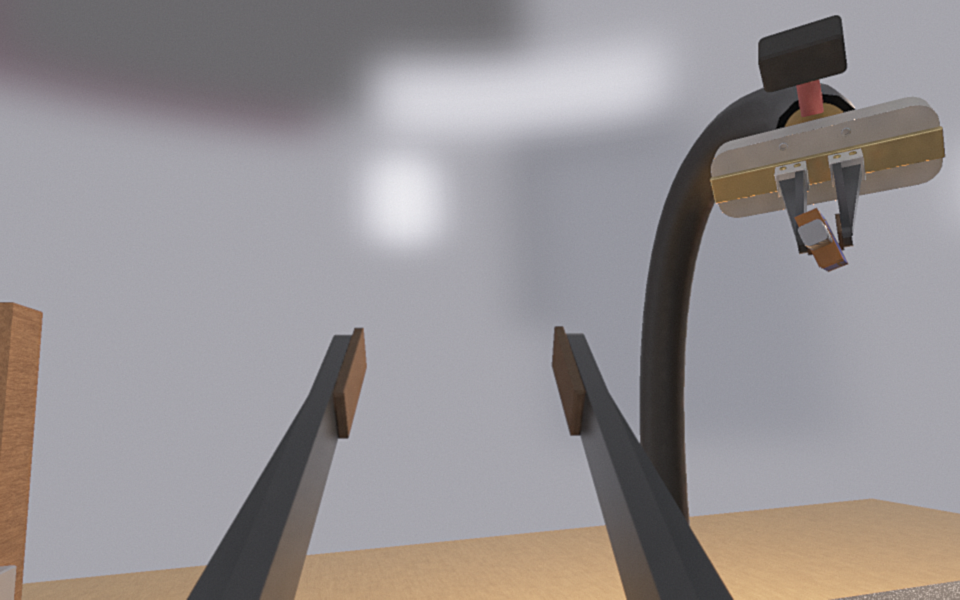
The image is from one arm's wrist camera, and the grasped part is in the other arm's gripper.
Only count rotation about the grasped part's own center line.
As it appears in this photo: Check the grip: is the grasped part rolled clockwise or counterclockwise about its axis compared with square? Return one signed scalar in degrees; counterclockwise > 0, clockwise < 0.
+16
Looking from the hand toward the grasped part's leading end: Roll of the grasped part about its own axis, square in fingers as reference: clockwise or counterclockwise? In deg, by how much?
Clockwise, 16°
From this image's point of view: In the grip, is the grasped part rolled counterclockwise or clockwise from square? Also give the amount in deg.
Counterclockwise, 16°
